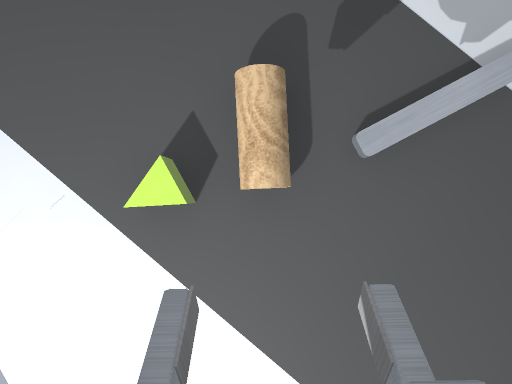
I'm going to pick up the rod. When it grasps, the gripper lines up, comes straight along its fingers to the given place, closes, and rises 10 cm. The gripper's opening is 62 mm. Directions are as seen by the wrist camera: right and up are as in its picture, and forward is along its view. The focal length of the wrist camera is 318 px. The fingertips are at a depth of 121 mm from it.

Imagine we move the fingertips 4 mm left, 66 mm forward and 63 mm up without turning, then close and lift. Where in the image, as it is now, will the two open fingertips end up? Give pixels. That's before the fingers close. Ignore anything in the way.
(209, 153) and (315, 150)

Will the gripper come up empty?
Yes
